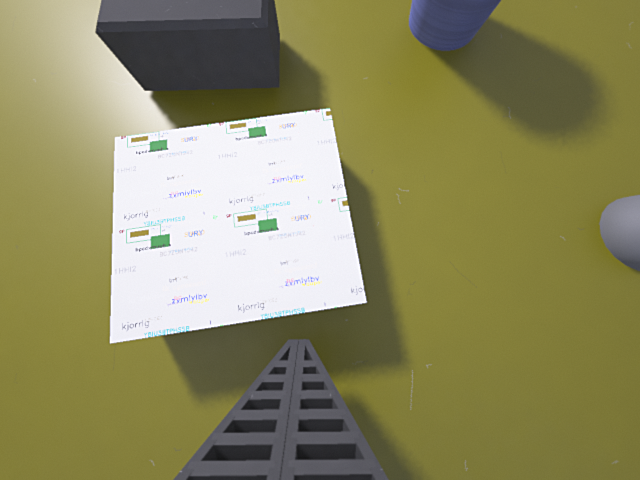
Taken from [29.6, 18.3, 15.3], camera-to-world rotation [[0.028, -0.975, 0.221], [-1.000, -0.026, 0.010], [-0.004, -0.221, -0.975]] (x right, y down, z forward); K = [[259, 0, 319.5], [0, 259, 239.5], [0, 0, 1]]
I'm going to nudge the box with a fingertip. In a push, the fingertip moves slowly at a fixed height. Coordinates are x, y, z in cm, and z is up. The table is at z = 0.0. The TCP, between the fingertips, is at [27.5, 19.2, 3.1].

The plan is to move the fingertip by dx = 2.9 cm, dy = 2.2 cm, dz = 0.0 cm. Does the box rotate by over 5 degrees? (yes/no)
no
